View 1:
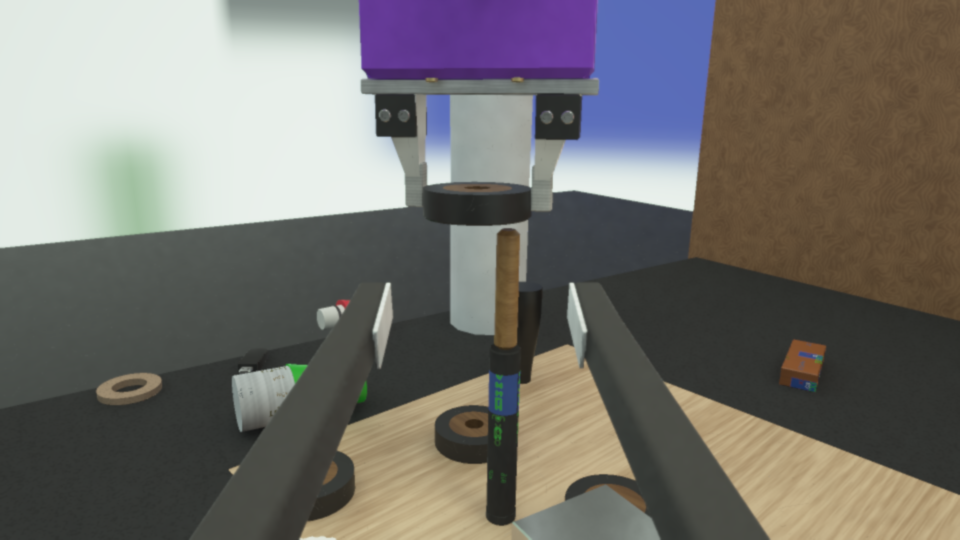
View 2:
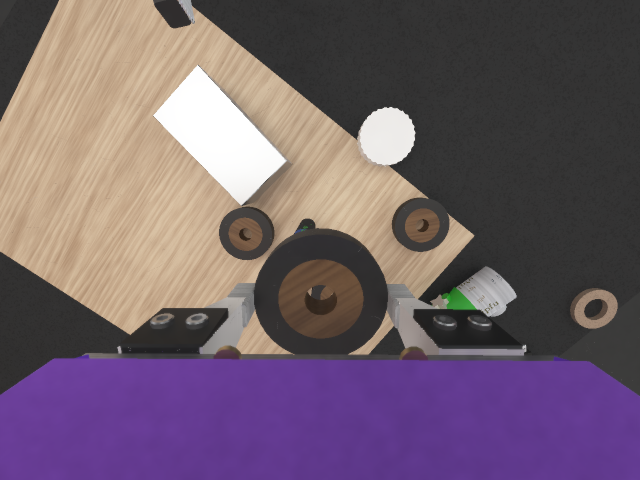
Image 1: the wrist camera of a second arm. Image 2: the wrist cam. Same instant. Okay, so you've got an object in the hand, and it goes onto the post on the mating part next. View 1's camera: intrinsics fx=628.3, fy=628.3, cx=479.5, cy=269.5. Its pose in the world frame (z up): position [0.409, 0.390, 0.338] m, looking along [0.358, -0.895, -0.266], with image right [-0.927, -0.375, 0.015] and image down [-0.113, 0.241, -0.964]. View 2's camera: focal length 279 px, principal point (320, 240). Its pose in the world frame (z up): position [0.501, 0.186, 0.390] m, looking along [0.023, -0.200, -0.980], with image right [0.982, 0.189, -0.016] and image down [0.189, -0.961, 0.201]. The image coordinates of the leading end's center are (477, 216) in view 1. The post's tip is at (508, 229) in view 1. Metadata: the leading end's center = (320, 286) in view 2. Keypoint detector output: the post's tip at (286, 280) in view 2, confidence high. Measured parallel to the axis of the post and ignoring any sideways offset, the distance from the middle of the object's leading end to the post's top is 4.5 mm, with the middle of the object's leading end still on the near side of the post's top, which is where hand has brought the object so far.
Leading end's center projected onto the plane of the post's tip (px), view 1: (477, 227)

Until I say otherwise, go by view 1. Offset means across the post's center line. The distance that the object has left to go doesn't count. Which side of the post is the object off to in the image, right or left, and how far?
Left, 13.2 mm

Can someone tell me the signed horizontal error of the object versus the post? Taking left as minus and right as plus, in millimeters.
-13.2 mm
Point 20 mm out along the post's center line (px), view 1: (509, 181)
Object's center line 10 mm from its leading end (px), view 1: (477, 193)
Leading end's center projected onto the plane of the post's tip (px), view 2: (321, 282)
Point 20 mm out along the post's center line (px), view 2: (278, 300)
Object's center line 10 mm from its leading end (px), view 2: (320, 297)

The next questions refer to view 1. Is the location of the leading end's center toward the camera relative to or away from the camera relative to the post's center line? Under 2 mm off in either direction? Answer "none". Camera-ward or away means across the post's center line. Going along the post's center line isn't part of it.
Away

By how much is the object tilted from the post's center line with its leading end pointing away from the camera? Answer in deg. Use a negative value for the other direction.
-1
